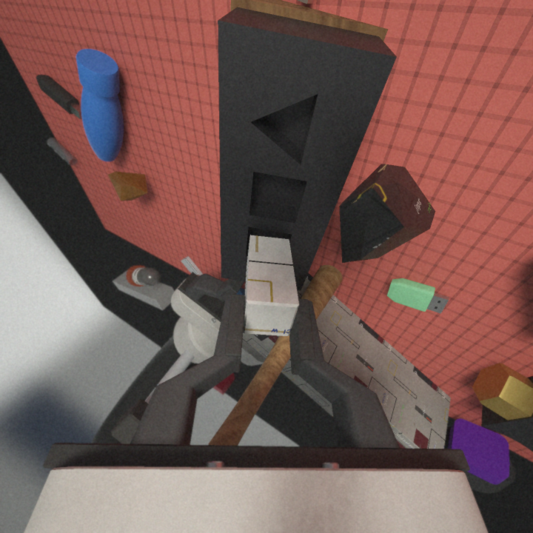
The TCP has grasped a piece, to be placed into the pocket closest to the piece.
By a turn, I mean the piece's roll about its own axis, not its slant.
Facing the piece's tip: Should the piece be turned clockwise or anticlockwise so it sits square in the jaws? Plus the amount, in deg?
clockwise, 1°
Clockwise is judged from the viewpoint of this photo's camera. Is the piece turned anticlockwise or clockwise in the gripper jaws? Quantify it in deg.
clockwise, 1°
